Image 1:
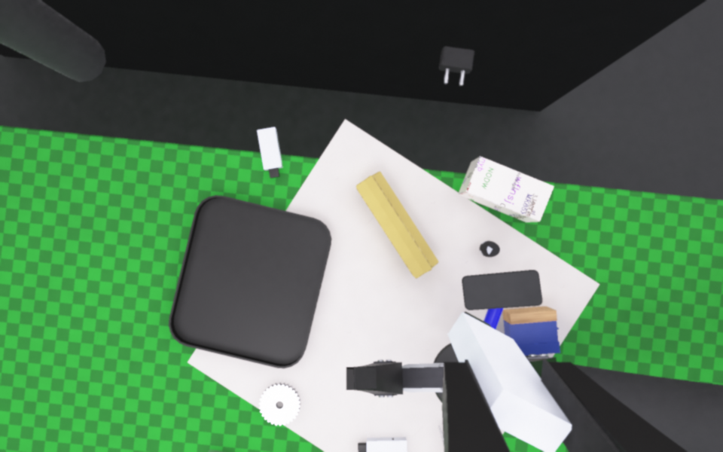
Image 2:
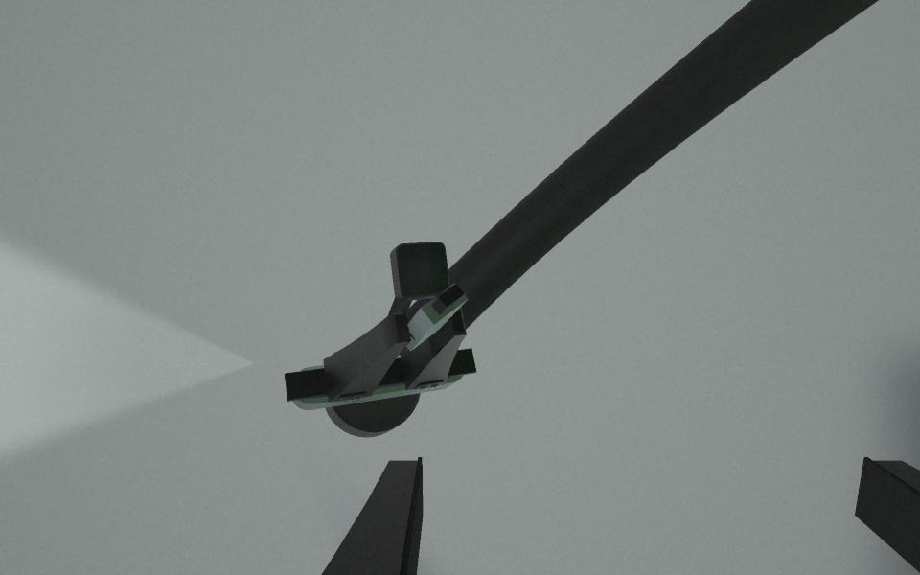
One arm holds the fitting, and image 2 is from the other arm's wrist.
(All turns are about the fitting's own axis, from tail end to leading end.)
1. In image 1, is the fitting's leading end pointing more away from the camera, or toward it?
Away

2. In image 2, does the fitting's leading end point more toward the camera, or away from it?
Toward

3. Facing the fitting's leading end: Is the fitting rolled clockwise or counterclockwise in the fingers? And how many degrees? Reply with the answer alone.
29.2° counterclockwise

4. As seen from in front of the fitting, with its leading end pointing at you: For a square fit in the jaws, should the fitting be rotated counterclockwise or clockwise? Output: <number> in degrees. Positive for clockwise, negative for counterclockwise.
29.2
